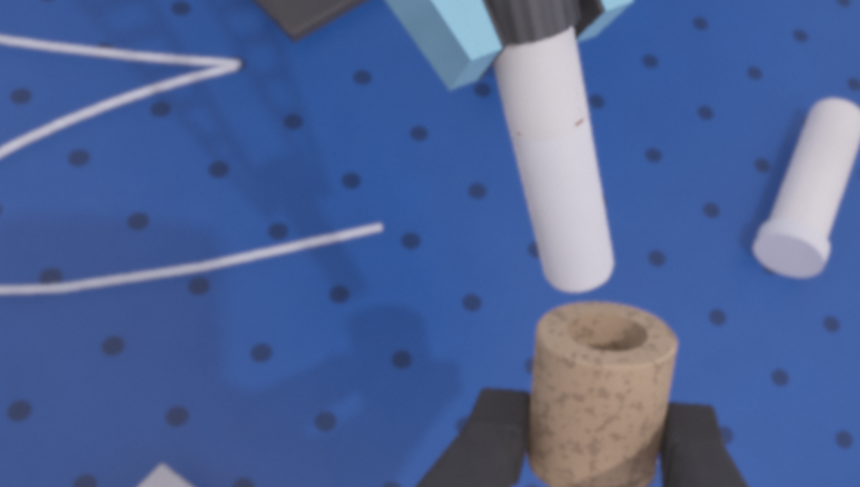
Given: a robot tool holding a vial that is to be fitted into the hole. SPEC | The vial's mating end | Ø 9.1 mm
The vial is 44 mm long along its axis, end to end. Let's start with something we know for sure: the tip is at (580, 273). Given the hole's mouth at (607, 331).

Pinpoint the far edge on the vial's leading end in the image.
(580, 255)
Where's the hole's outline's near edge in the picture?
(605, 350)
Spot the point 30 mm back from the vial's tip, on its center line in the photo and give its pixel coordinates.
(533, 48)
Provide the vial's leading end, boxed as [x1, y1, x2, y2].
[549, 255, 610, 291]
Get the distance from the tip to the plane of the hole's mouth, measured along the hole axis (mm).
11.7 mm
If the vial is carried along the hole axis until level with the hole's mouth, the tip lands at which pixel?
(572, 350)
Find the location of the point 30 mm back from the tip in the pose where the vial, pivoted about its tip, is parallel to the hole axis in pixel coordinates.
(604, 32)
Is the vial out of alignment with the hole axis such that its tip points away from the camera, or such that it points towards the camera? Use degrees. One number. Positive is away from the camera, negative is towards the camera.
13
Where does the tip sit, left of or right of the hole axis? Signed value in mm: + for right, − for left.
-4.6
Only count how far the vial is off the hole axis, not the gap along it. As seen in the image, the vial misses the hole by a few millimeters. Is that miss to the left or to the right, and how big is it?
To the left, 4.6 mm
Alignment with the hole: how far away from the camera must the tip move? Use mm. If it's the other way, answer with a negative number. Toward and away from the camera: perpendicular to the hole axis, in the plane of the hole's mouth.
6.9
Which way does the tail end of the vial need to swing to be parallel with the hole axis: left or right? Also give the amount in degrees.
right, 14°
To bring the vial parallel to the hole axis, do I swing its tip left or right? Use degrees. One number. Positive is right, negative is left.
-14
